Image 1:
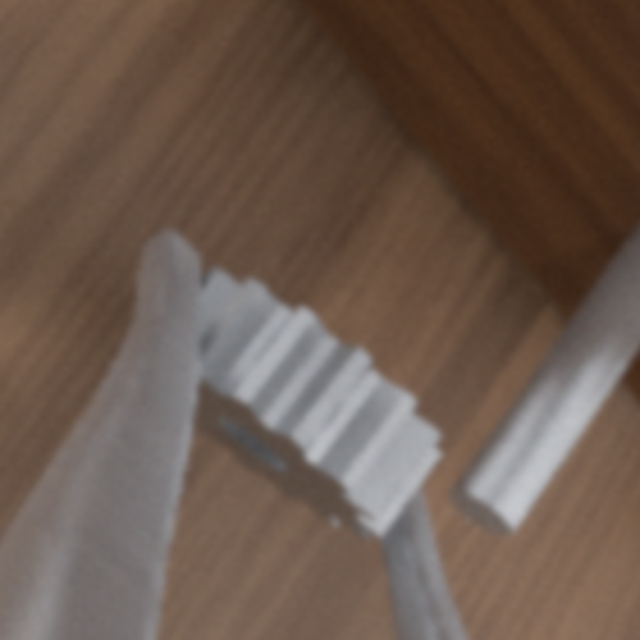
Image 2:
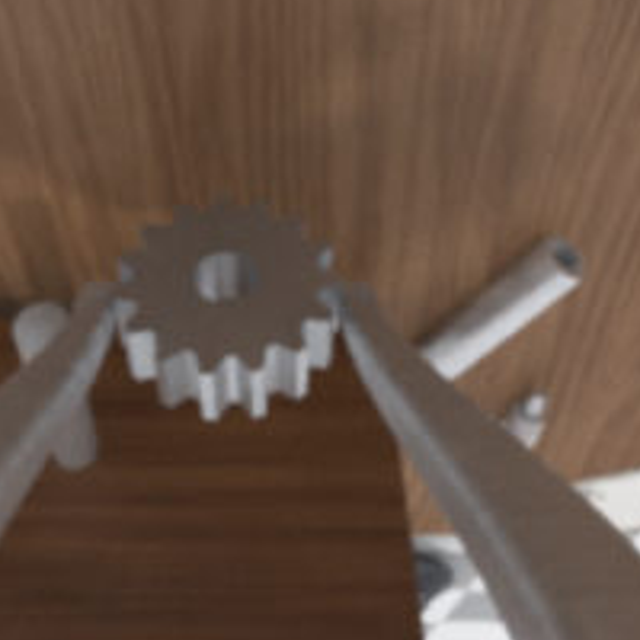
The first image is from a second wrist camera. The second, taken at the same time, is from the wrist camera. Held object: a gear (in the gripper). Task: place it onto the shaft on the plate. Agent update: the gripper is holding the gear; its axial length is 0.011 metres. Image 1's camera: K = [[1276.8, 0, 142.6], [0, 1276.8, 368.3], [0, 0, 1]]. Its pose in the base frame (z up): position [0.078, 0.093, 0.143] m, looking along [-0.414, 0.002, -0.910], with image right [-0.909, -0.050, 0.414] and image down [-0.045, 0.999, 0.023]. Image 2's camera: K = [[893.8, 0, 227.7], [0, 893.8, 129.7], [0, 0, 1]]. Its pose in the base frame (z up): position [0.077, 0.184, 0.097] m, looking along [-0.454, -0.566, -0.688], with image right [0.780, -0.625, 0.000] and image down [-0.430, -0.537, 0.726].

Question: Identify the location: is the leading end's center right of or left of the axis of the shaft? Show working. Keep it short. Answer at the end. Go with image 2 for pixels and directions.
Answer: Leading end at (228, 322), shaft at (41, 326)
Gap along the axis ≈ 2.5 mm
Pushed straight on, it lands at (228, 331)
Its miss has a component of 184.9 px right
Scale that way ≈ 6.61 px/mm
Offset = 184.9 / 6.61 = 28.0 mm
Answer: Right
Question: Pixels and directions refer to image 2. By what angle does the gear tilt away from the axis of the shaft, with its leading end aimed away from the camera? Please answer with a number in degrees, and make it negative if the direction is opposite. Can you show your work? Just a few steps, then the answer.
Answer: Leading end at (228, 322)
10 mm back along its center line: (226, 280)
If it were straight, that would be at (228, 285)
The difference has a component of 5.6 px farther from the camera
At about 5.96 px/mm, that's 5.6 / 5.96 = 0.9 mm
Its back end leans asin(0.9 / 10) = 5° that way, so its leading end points closer to the camera
Answer: -5
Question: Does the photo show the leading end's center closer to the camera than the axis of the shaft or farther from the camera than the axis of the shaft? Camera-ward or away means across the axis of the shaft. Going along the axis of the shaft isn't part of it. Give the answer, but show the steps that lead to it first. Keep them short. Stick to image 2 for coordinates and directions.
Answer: Image 2: leading end at (228, 322), shaft at (41, 326)
Image 1: leading end at (314, 366), shaft at (480, 513)
Let g be the gap along the axis, d the offset away from image 2's camera, and s the offset to the right in image 2
s ≈ 28.0 mm
In image 2 it looks -8.2 mm out along the axis: 0.54 g + 0.83 d - 0.15 s = -8.2
In image 1 it looks -3.2 mm out along the axis: 0.95 g + 0.29 d - 0.13 s = -3.2
Solving: g = 2.4 mm, d = -6.4 mm
Answer: Closer
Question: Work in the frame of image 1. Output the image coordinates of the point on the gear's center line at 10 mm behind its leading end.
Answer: (259, 439)
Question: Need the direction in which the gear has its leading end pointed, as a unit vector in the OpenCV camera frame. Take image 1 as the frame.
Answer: [0.61, -0.77, 0.16]
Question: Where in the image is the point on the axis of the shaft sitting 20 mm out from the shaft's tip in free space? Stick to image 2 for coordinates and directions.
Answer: (19, 249)
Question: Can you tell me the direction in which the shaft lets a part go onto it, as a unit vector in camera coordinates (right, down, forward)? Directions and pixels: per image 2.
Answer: [0.00, 0.69, 0.73]
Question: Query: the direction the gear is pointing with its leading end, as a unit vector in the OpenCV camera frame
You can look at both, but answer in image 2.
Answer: [0.04, 0.75, 0.66]
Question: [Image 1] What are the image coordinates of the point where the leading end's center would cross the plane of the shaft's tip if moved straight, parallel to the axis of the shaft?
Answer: (328, 348)
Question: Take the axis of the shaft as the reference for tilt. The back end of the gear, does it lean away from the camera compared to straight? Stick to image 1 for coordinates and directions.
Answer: Yes
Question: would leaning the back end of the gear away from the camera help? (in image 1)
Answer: no
